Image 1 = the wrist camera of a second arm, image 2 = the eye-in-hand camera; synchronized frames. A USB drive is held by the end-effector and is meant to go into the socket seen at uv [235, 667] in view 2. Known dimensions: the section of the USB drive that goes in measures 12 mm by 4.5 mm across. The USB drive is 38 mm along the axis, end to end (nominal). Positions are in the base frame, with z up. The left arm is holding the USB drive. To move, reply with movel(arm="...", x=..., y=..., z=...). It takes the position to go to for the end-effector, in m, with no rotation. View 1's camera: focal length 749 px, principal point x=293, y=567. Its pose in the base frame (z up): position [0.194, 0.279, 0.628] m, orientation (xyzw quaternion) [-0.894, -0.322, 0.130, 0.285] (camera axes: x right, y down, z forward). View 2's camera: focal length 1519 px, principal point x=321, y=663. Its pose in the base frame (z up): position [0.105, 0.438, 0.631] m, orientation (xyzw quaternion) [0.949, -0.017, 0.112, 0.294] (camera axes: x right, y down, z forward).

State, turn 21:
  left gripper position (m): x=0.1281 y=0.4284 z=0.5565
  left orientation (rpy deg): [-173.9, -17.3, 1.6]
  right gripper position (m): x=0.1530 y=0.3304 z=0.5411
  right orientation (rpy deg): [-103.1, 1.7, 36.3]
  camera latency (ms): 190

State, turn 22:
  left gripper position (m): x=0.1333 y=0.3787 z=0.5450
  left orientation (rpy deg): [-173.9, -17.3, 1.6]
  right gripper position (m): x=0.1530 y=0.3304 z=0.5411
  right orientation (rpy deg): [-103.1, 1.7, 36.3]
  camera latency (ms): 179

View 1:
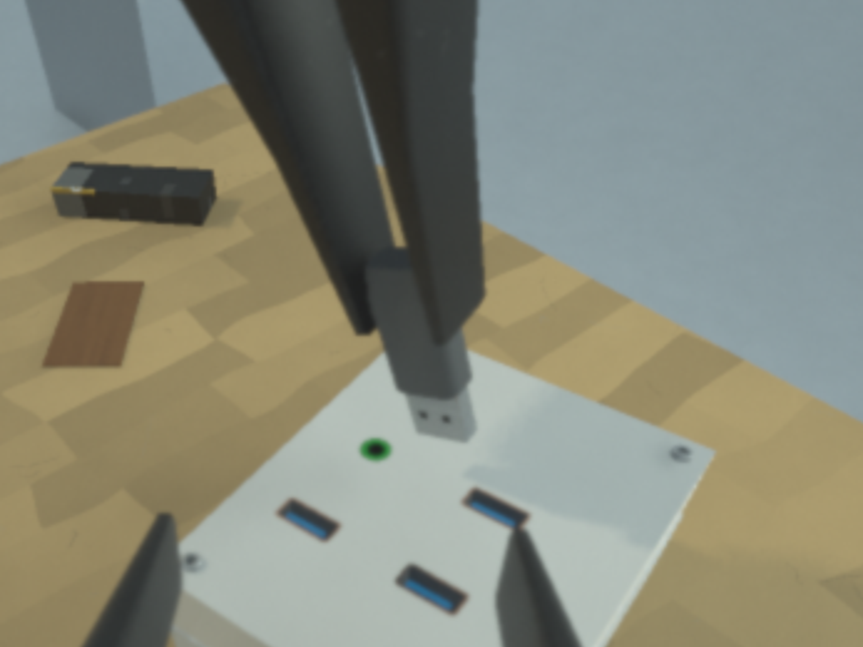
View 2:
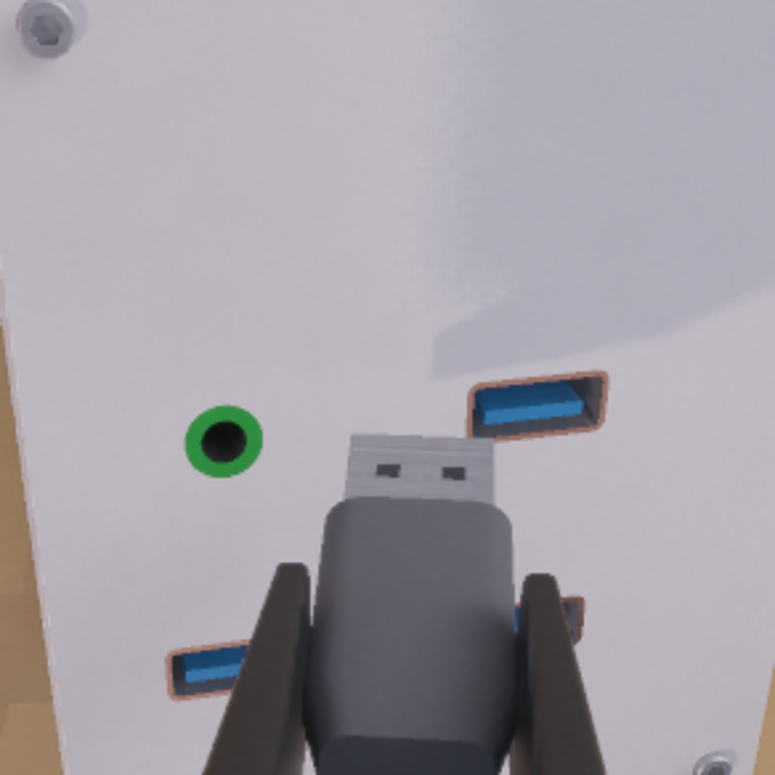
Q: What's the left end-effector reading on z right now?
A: 0.5450
